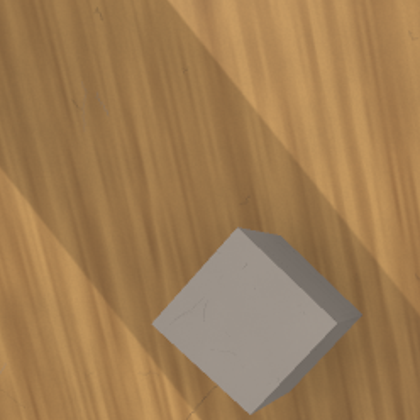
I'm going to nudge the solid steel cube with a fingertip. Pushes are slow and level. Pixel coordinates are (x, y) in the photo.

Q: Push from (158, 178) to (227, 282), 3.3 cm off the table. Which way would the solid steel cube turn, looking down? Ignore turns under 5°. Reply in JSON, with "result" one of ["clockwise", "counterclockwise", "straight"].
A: {"result": "straight"}
